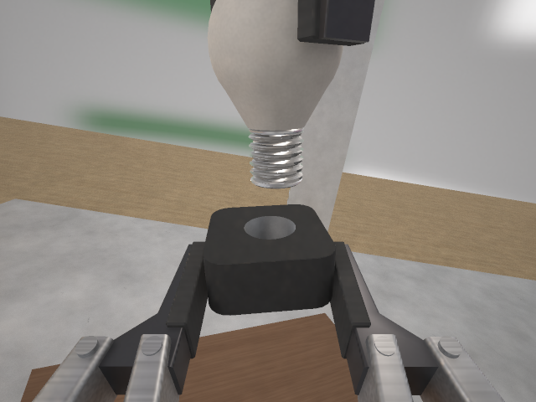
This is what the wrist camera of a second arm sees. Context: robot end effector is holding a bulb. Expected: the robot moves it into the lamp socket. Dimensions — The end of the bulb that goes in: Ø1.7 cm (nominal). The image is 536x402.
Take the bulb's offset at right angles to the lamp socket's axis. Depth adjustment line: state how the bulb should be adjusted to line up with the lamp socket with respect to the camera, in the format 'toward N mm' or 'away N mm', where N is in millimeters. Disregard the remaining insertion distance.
away 2 mm
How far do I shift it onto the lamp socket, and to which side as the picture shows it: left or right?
2 mm to the left
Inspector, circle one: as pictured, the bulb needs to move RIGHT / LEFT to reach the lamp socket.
Left
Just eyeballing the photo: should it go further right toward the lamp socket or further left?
It should go further left.
